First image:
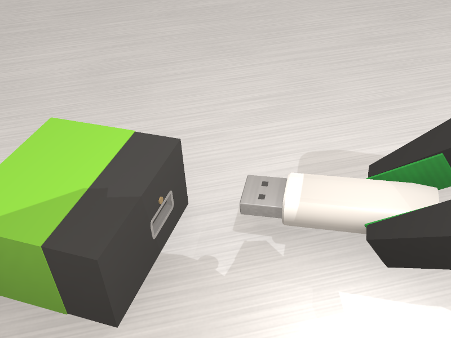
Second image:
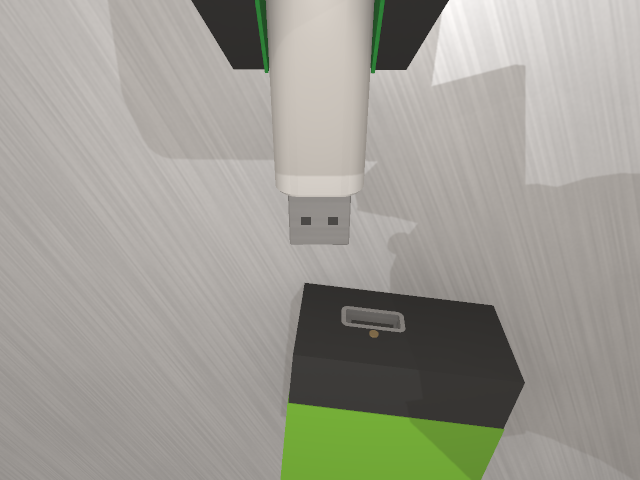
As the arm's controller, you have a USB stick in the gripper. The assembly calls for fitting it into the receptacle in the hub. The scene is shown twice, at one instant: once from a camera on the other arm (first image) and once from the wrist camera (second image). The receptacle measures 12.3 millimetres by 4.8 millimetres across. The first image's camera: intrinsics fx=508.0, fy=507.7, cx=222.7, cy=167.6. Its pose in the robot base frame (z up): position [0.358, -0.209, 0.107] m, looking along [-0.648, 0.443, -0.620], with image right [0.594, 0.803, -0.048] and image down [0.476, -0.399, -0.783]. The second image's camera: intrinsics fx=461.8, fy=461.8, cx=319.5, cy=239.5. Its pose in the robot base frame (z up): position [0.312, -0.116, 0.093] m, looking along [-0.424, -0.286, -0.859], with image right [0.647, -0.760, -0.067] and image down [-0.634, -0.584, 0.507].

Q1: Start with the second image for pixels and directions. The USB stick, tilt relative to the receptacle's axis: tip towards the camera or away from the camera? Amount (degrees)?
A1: Away, 2 degrees
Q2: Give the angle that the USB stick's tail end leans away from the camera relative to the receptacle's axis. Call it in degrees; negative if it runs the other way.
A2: -2
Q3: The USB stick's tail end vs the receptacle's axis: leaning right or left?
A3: Left
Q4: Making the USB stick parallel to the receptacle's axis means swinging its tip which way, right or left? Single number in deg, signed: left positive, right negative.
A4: 5
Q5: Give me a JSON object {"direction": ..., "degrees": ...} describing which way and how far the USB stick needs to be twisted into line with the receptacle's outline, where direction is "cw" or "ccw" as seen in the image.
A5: {"direction": "cw", "degrees": 4}
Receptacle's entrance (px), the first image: (162, 214)
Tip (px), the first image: (243, 194)
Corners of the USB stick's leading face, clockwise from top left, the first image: (247, 174), (248, 185), (240, 214), (239, 203)
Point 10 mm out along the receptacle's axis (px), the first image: (196, 221)
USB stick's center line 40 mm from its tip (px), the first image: (389, 208)
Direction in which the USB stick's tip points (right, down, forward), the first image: [-0.97, -0.08, 0.23]
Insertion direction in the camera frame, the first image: [-0.95, -0.16, 0.28]
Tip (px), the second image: (319, 239)
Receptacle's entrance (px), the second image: (372, 318)
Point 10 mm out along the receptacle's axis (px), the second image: (380, 283)
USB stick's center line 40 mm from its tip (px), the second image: (319, 28)
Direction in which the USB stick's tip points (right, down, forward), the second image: [0.00, 0.85, 0.53]
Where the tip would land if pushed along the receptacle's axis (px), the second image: (311, 311)
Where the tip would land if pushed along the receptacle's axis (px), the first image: (182, 182)
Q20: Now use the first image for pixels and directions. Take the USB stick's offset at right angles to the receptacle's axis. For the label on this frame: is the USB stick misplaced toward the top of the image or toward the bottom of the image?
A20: Top
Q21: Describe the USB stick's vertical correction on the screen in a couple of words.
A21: Move it down
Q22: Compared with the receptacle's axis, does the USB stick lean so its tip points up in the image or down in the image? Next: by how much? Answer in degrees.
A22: Down, 5 degrees
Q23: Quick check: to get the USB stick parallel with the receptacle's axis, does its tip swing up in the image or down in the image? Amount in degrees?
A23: Up, 5 degrees
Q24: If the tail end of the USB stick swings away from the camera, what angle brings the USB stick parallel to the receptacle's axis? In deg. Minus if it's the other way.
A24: -3
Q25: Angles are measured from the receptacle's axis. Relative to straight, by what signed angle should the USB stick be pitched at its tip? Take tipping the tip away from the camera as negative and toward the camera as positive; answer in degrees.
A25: -3°
